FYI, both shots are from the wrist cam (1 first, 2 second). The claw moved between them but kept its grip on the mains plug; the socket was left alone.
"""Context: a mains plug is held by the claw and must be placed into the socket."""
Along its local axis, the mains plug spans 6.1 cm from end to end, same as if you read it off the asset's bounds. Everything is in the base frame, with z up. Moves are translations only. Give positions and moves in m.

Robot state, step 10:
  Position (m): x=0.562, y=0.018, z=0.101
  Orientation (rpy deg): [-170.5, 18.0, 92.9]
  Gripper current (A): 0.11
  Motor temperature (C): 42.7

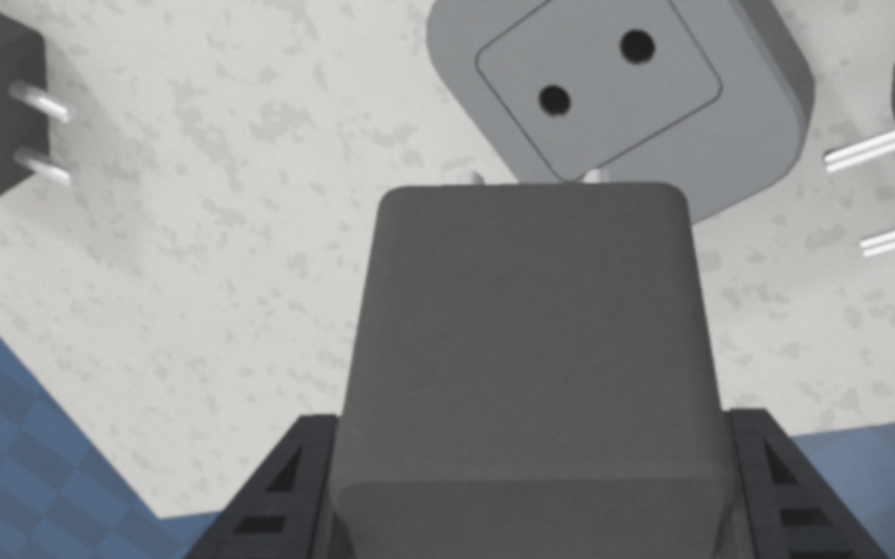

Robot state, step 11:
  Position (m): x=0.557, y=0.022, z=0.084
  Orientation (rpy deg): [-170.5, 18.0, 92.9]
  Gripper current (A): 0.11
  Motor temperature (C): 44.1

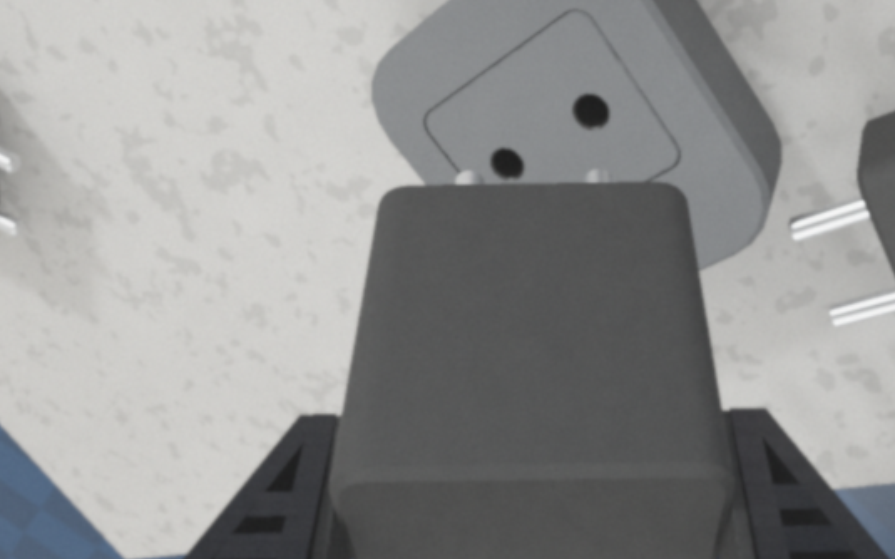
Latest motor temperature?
44.1 C
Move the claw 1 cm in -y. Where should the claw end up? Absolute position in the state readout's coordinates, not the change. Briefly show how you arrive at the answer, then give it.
Now at x=0.557, y=0.022, z=0.084
Move by x=0.000, y=-0.010, z=0.000
x: 0.557 + 0.000 = 0.557
y: 0.022 - 0.010 = 0.012
z: 0.084 + 0.000 = 0.084
=> x=0.557, y=0.012, z=0.084
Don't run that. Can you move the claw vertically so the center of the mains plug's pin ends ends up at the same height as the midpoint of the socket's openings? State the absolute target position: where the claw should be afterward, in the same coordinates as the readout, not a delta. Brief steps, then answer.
Now at x=0.557, y=0.022, z=0.084
Move by x=0.000, y=0.000, z=-0.021
x: 0.557 + 0.000 = 0.557
y: 0.022 + 0.000 = 0.022
z: 0.084 - 0.021 = 0.063
=> x=0.557, y=0.022, z=0.063
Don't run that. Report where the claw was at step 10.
x=0.562, y=0.018, z=0.101
